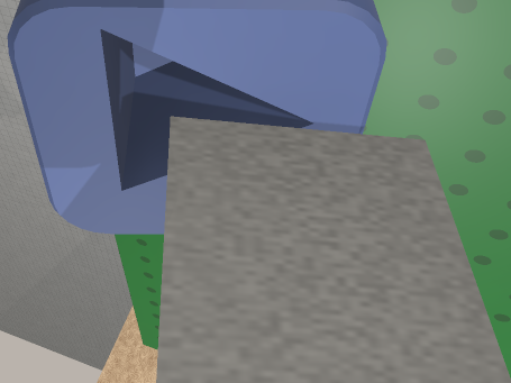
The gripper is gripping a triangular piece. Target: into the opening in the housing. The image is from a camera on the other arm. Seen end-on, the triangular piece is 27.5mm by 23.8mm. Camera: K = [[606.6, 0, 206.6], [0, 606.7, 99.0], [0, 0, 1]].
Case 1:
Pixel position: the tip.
x=283, y=175
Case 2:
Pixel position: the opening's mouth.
x=180, y=121
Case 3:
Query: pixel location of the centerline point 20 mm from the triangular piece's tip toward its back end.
x=305, y=348
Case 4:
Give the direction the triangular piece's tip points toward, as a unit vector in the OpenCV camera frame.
[-0.01, -0.69, 0.72]
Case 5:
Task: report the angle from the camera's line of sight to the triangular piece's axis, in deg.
51.4 degrees
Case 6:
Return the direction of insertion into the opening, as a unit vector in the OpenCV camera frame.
[0.00, -0.71, 0.71]
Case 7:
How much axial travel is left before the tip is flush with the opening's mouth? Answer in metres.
0.0075 m
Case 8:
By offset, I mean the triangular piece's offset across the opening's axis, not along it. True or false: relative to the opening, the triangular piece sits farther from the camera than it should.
True
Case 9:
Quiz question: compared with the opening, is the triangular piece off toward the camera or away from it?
Away from it
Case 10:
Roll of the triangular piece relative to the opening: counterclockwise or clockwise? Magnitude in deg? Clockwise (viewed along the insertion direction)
Counterclockwise, 23.3 degrees
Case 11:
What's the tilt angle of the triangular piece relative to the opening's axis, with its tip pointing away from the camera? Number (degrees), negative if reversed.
1.3
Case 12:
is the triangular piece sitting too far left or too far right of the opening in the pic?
too far right
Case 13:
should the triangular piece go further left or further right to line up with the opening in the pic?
further left
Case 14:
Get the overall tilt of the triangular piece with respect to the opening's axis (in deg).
1.3 degrees
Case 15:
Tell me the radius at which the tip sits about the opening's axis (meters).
0.0121 m
